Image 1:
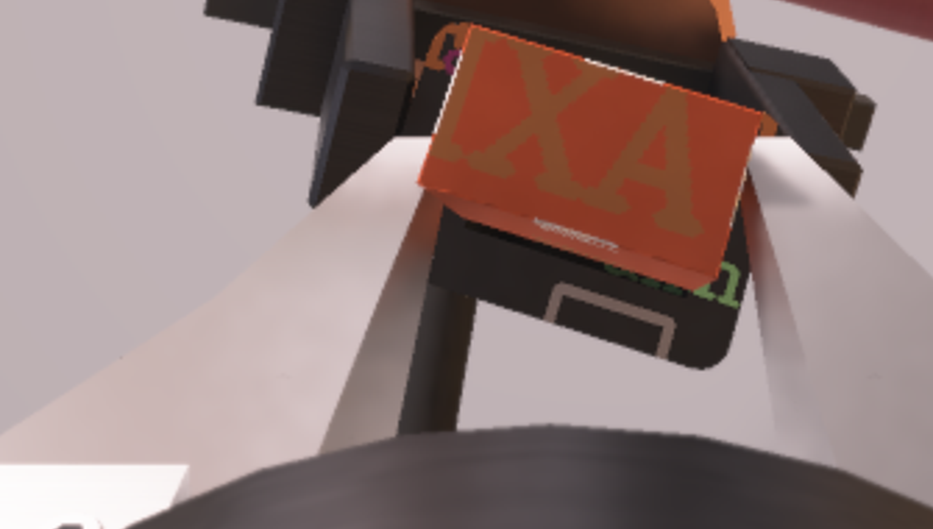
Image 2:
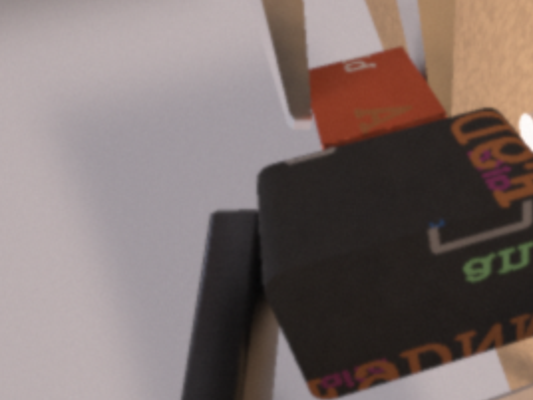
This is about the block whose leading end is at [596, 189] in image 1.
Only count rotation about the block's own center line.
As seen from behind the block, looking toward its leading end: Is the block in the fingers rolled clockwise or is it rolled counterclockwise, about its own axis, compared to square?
clockwise
